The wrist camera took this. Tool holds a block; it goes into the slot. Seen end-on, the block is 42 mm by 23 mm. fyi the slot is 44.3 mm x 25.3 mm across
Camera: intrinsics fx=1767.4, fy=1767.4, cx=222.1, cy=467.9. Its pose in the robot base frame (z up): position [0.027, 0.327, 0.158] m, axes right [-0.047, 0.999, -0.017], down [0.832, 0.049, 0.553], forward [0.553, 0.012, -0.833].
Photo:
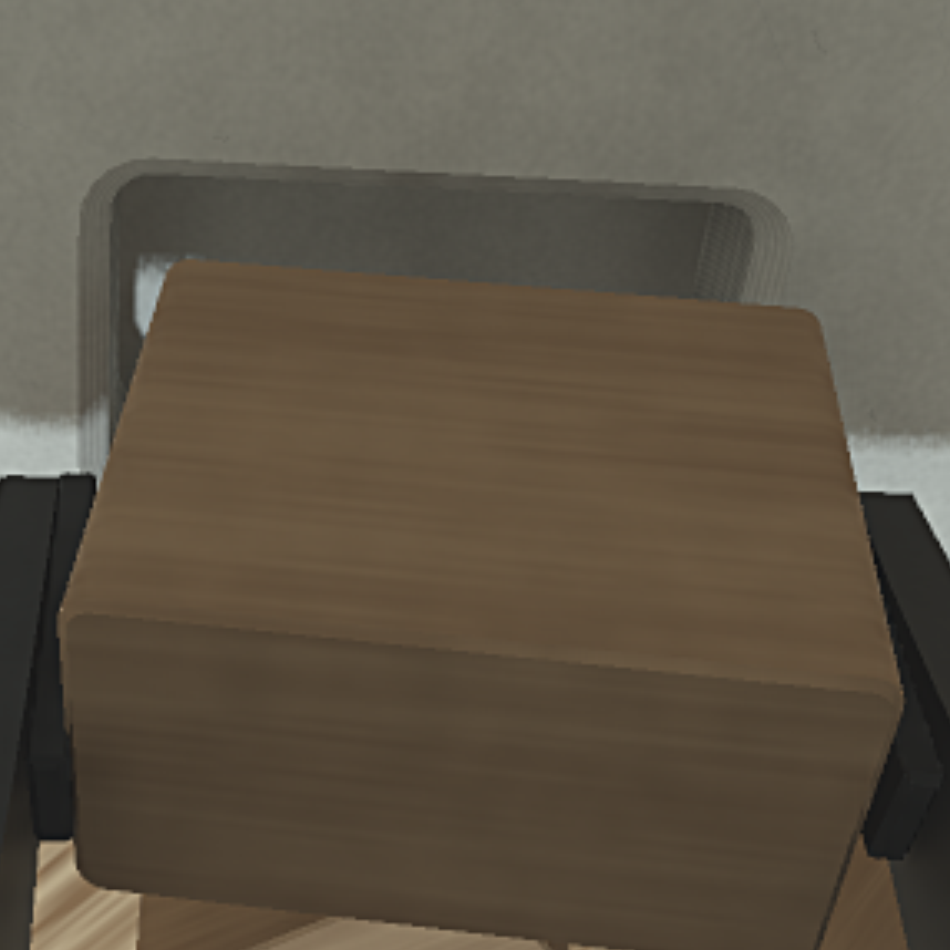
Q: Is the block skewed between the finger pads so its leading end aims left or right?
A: right
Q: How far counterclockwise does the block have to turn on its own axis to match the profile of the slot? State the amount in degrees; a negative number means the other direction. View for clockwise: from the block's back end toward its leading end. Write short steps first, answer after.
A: Across its leading end, its midline runs from (175, 396) to (780, 449)
Matched to the slot, that would run from (175, 387) to (778, 458)
So it's rolled about 2° counterclockwise
Answer: -2
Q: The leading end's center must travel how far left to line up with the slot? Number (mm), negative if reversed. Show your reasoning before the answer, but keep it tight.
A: Leading end at (472, 422), slot at (420, 364)
Gap along the axis ≈ 6.2 mm
Pushed straight in, it lands at (463, 375)
Its miss has a component of 40.8 px right
Scale that way ≈ 14.24 px/mm
Offset = 40.8 / 14.24 = 2.9 mm
Answer: 2.9
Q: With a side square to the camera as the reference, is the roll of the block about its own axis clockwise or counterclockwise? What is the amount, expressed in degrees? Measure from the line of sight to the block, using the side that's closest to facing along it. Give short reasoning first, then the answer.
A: Across its leading end, its midline runs from (175, 396) to (780, 449)
Square to the camera, that would run from (175, 408) to (783, 437)
So it's rolled about 3° clockwise
Answer: 3° clockwise
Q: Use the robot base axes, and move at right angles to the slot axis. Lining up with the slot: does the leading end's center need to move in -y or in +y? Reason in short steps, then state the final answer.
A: Move right ≈ -2.9 mm, along [-0.26, 0.97, 0.00]
Move away from the camera ≈ -1.5 mm, along [0.97, 0.26, 0.00]
y: -2.9 × 0.97 + -1.5 × 0.26 = -3.2 mm
Answer: -y
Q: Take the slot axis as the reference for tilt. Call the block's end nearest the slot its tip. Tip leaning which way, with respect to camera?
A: Toward the camera.
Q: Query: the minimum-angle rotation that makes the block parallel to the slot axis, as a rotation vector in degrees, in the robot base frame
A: [-7, -5, 0]
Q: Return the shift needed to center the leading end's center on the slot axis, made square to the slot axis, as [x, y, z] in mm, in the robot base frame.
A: [-0.7, -3.2, 0.0]
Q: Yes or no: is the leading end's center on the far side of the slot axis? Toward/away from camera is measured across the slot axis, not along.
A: yes
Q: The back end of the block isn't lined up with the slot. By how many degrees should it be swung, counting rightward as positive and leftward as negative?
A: +8°
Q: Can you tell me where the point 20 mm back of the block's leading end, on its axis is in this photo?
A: (462, 622)
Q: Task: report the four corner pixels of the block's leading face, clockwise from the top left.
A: (173, 260), (815, 311), (749, 572), (176, 517)
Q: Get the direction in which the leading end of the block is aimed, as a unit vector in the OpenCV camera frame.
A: [0.14, -0.61, 0.78]
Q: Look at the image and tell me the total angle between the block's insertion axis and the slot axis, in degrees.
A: 9
